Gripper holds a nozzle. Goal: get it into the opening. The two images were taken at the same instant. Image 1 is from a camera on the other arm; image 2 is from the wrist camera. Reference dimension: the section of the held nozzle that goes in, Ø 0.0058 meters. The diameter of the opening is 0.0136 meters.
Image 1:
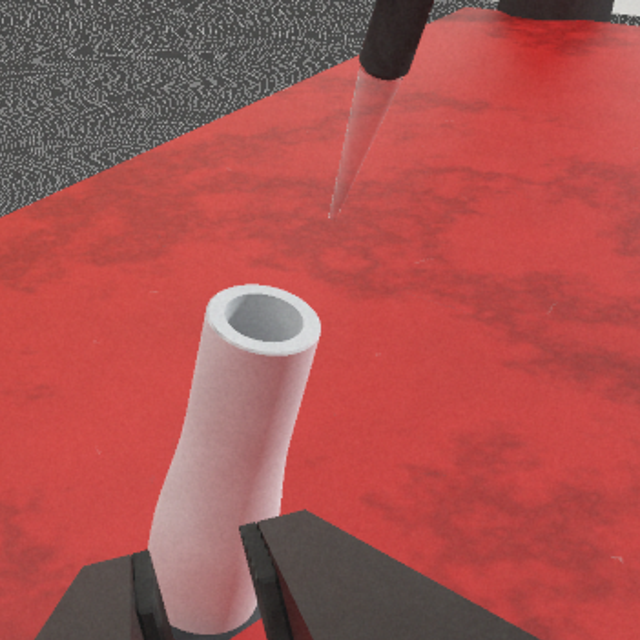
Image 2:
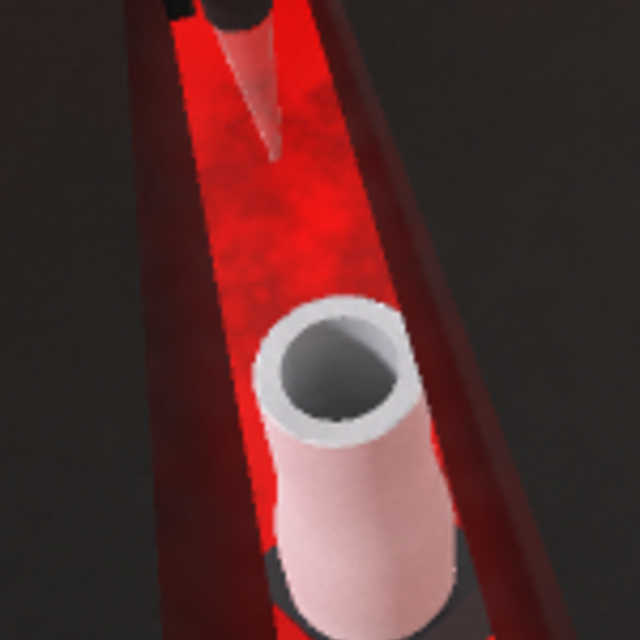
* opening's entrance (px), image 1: (264, 317)
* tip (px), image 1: (332, 218)
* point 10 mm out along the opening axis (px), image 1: (275, 268)
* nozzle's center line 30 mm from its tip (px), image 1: (397, 22)
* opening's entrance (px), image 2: (339, 368)
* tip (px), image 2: (276, 156)
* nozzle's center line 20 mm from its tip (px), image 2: (245, 34)
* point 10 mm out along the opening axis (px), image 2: (333, 329)
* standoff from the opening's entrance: 27.5 mm
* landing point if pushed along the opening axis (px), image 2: (301, 282)
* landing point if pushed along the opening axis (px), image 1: (293, 363)
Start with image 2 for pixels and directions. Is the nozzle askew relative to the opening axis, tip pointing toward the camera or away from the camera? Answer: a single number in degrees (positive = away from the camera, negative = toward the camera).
-3
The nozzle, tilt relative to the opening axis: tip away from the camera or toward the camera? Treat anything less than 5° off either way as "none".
none
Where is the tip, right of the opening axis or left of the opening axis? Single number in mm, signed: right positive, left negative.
-2.6
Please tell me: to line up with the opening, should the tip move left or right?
right
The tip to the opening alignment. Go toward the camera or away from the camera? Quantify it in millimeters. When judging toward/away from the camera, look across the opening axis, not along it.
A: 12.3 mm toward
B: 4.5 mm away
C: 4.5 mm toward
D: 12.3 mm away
A
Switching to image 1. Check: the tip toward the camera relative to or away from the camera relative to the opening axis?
toward
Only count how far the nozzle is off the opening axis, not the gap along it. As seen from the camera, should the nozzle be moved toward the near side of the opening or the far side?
far
